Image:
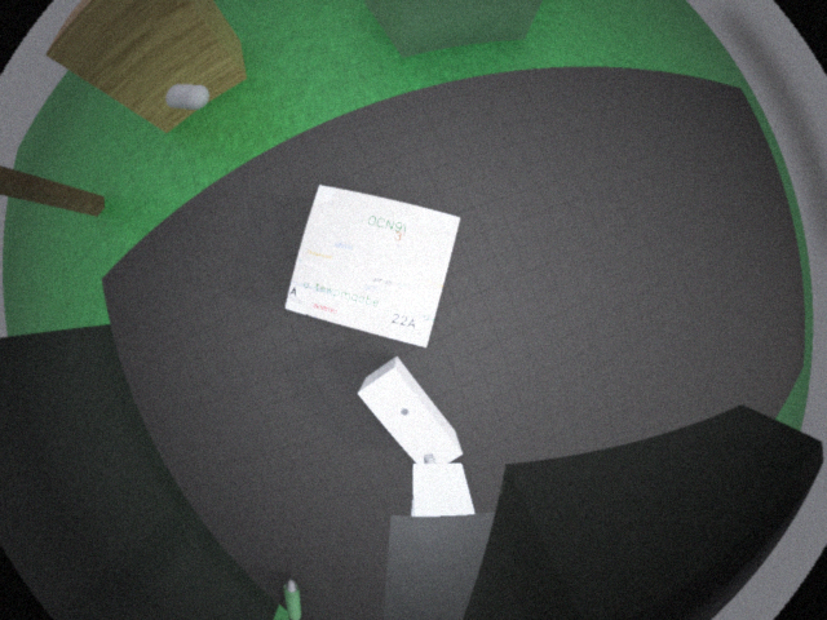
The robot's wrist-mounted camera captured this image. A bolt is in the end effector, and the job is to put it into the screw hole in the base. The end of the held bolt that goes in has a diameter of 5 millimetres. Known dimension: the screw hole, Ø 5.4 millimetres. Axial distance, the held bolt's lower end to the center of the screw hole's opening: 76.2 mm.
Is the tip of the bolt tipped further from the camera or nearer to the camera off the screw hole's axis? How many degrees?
Can't tell exactly from this view: somewhere between 27 degrees nearer and 19 degrees further. A closer look or another angle would help.
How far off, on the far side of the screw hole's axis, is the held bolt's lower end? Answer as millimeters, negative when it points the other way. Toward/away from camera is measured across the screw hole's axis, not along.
-11
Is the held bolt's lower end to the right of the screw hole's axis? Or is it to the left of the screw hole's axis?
Right
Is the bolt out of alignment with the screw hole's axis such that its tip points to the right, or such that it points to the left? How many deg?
Can't tell exactly from this view: somewhere between 13 degrees left and 29 degrees right. A closer look or another angle would help.
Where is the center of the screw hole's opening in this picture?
[404, 412]
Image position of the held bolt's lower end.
[429, 458]
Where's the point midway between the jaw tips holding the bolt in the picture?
[434, 487]
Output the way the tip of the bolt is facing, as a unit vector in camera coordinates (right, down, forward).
[-0.03, 0.07, 1.00]
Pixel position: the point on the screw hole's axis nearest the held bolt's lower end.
[401, 481]
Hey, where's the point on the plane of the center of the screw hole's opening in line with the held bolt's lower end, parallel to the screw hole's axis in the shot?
[421, 395]
